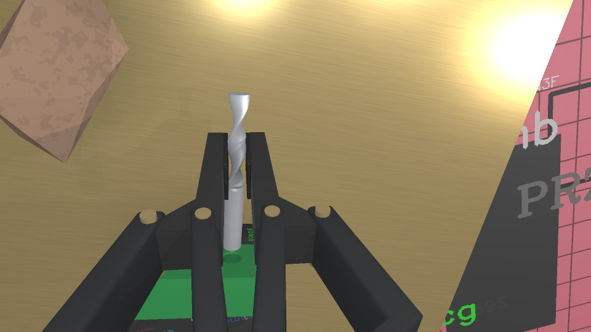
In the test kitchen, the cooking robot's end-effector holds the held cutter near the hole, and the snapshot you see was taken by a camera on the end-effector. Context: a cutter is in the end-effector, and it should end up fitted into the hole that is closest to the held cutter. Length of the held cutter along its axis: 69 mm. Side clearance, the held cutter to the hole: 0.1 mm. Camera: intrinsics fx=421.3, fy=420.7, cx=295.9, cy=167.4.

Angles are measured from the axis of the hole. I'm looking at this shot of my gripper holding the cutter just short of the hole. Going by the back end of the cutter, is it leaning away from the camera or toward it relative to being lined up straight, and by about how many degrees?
Toward the camera, 5°

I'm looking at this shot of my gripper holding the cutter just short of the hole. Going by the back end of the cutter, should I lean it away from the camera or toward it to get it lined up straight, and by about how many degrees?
Away from the camera, 5°

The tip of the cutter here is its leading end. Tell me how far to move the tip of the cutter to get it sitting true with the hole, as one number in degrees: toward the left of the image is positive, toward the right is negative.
-2°

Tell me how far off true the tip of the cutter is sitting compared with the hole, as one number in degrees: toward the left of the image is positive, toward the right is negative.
2°
